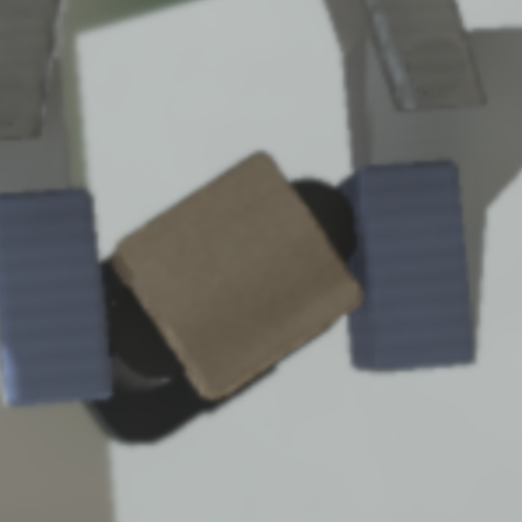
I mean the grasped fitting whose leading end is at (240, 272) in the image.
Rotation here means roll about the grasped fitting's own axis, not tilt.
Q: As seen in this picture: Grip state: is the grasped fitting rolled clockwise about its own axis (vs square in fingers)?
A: no

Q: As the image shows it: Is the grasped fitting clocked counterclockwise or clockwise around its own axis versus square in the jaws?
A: counterclockwise

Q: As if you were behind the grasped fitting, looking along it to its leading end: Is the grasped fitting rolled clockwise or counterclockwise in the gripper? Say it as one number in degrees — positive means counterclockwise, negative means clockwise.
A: -29

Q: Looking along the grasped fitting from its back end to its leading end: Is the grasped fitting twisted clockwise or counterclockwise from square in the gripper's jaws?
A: clockwise
